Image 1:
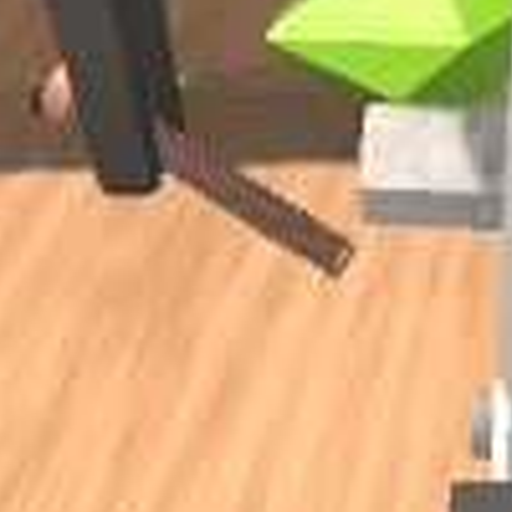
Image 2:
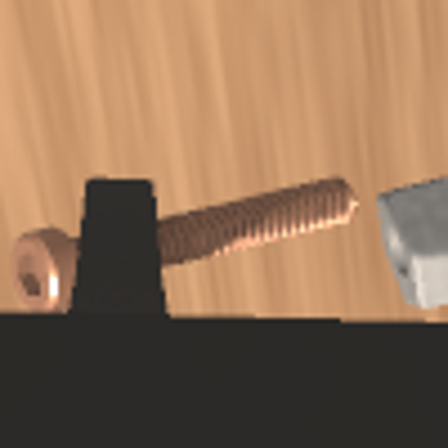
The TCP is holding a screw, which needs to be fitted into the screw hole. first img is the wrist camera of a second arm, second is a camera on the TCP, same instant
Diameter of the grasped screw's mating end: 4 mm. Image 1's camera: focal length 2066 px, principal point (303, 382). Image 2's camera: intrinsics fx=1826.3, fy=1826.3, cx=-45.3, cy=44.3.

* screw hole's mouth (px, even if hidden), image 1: (365, 163)
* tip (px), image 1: (345, 261)
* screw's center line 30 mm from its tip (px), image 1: (64, 83)
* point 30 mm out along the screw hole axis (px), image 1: (18, 148)
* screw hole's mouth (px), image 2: (397, 251)
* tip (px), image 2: (341, 199)
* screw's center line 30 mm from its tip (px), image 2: (34, 273)
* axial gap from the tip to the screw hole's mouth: 1.6 mm
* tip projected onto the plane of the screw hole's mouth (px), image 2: (360, 194)
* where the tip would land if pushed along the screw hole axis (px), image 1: (363, 262)
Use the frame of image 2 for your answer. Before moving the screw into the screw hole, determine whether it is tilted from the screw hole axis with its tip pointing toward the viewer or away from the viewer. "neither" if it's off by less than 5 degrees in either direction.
away
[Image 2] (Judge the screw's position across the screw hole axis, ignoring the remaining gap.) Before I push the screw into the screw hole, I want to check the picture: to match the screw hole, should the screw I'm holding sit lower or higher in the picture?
lower
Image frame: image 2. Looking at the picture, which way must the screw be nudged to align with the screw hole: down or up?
Down
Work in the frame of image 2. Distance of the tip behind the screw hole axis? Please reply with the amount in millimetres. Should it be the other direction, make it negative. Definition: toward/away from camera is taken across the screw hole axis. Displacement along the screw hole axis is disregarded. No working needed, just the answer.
7.8
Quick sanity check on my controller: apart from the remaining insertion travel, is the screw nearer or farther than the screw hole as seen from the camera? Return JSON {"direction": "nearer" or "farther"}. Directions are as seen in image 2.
{"direction": "farther"}
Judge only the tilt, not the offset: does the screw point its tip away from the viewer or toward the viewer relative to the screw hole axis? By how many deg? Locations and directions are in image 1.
toward, 6 degrees
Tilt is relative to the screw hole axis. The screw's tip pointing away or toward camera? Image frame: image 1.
toward
